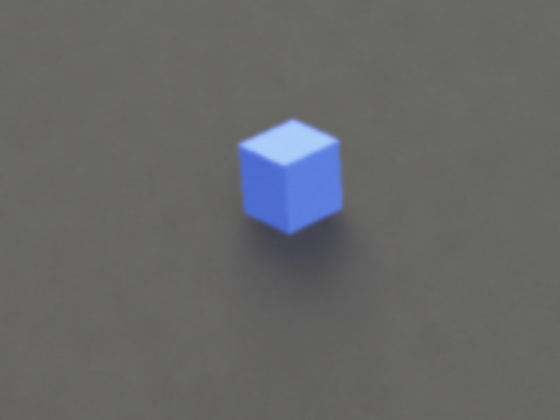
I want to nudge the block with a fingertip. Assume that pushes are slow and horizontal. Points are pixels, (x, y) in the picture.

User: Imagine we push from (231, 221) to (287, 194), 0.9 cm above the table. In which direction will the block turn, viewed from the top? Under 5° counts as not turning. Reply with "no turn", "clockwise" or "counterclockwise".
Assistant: counterclockwise
